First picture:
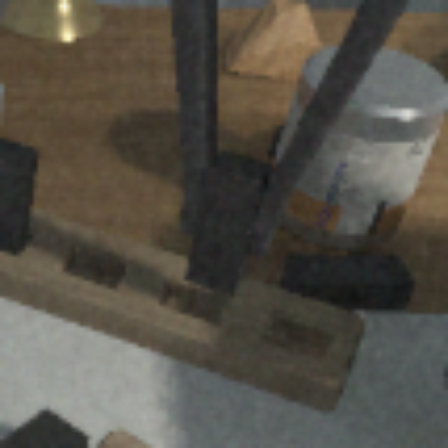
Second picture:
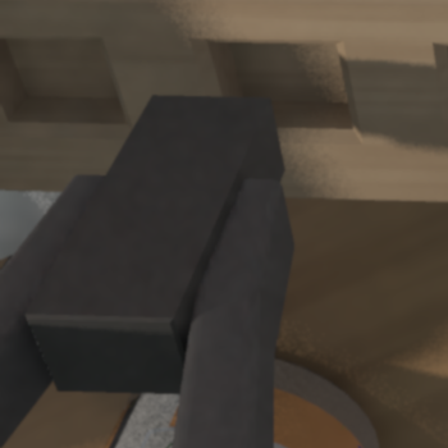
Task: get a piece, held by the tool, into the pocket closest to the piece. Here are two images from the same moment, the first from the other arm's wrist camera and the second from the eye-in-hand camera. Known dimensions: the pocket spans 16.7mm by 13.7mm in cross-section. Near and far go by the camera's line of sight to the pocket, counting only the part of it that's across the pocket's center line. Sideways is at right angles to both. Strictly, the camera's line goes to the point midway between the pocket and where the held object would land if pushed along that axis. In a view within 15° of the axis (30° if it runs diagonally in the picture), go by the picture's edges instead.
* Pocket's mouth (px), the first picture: (194, 298)
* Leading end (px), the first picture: (214, 278)
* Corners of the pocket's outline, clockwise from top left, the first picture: (174, 277), (229, 295), (215, 321), (159, 302)
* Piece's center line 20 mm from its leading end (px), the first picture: (229, 218)
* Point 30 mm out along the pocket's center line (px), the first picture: (218, 211)
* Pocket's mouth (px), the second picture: (278, 93)
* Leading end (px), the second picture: (221, 131)
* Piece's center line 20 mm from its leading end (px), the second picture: (166, 245)
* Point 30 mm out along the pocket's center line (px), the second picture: (198, 256)
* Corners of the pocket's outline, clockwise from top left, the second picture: (203, 48), (333, 50), (350, 136), (227, 133)
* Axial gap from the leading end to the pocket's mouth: 10 mm
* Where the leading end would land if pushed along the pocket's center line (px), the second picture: (246, 84)
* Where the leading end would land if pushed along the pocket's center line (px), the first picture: (206, 305)
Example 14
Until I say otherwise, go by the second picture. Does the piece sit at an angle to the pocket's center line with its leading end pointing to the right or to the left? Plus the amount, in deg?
2° left
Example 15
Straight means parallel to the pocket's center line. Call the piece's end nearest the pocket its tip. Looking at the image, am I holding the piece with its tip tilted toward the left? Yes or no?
Yes
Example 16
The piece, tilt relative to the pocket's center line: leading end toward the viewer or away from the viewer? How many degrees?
1° away
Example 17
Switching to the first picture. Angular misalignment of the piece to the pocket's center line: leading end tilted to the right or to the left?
Right
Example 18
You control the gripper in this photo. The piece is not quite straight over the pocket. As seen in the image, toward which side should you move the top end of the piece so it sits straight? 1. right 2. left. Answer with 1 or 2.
1
